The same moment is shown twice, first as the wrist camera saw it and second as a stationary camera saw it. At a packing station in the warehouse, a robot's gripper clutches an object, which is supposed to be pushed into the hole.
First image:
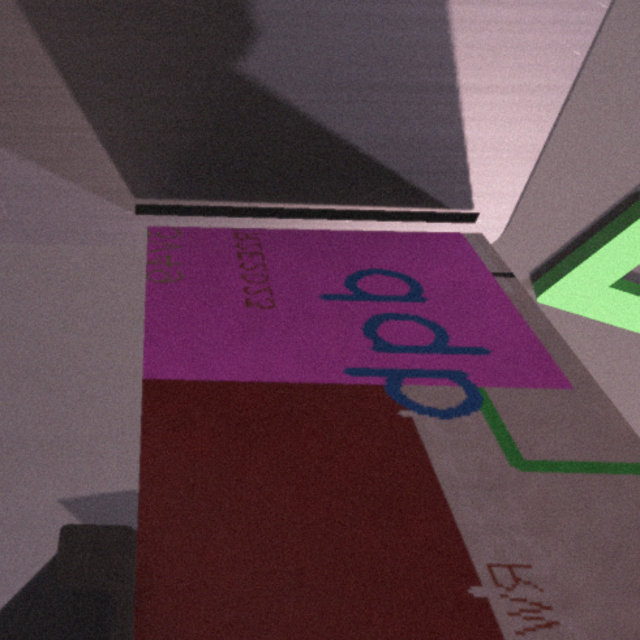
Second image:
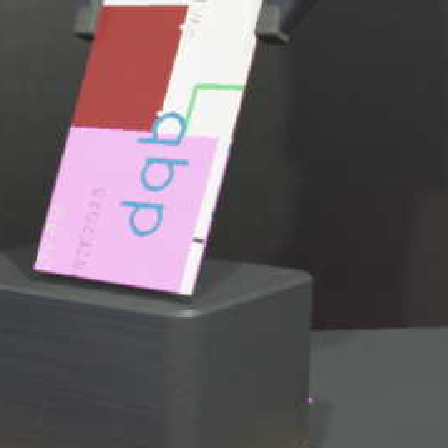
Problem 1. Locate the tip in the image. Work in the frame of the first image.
[313, 231]
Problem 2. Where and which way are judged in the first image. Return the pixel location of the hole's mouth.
[305, 213]
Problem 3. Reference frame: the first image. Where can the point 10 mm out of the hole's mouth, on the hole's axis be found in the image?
[311, 262]
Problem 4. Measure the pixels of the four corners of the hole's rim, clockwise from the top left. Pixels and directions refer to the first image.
[134, 203], [480, 212], [475, 223], [135, 214]
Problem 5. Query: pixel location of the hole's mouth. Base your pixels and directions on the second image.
[108, 290]
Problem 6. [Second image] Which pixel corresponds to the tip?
[109, 281]
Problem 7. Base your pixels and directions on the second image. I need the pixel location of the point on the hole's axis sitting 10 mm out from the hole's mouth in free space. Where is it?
[107, 254]
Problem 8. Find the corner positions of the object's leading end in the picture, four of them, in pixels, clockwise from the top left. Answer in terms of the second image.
[37, 270], [185, 294], [187, 294], [39, 270]
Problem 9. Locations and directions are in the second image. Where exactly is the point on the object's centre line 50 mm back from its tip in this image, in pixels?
[155, 102]
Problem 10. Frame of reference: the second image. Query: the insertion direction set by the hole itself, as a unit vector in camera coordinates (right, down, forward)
[0.02, 0.96, 0.29]
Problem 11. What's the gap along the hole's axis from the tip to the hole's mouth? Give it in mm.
2.8 mm
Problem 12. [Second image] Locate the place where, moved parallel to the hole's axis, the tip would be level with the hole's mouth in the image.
[109, 292]
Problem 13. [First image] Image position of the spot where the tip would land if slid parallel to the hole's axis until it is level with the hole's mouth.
[311, 218]
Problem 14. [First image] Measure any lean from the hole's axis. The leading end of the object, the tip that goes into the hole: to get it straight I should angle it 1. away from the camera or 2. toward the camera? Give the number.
2
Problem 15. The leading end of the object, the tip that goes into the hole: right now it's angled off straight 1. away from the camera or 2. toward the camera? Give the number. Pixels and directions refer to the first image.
1
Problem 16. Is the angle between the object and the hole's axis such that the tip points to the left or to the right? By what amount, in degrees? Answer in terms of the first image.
Left, 6°
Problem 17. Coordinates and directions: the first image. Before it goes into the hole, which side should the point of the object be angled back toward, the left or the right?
It should be angled back toward the right.
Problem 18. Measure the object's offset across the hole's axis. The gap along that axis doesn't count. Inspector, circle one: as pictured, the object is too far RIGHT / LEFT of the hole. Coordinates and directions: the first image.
Right
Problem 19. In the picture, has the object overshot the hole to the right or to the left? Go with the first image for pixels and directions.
It has overshot to the right.
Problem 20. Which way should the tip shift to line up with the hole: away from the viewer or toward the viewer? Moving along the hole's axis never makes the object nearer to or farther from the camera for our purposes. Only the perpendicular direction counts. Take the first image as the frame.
Toward
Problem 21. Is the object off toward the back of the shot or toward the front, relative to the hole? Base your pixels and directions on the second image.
Toward the front
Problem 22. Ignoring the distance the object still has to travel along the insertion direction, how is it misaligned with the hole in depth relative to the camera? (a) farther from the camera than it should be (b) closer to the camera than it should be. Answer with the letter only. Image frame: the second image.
b
